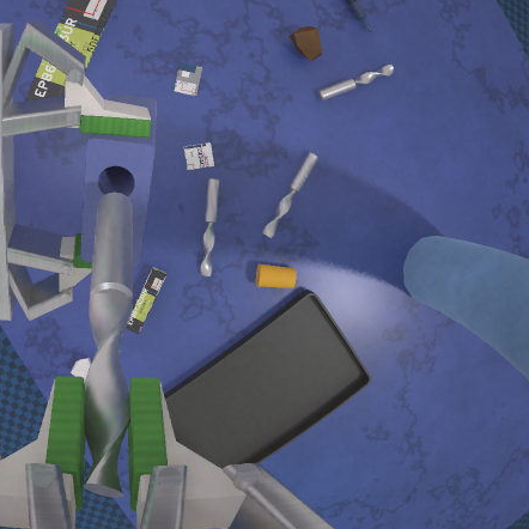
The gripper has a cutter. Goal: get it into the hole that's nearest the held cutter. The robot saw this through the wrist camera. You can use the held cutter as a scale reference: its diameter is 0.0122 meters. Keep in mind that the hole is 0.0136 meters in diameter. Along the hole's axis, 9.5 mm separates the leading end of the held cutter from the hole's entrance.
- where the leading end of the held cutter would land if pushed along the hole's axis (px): (117, 192)
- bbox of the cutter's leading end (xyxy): [101, 193, 128, 215]
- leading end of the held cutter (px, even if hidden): (115, 204)
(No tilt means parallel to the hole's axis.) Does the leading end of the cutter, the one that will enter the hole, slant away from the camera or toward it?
toward
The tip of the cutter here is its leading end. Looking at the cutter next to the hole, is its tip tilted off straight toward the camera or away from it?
Its tip is tilted off toward the camera.
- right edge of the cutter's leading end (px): (128, 206)
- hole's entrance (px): (116, 183)
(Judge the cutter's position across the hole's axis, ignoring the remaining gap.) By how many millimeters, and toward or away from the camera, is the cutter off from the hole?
4 mm away from the camera.
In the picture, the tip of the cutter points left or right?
left
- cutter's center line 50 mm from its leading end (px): (110, 316)
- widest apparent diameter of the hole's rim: 37 px
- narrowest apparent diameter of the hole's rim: 33 px
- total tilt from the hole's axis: 10 degrees
